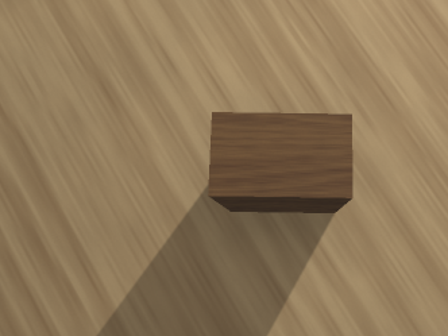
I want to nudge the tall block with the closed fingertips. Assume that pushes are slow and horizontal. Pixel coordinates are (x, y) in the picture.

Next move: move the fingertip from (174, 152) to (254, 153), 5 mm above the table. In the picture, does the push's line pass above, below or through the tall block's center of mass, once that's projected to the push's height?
Above it

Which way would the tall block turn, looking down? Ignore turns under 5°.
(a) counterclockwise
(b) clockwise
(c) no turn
b
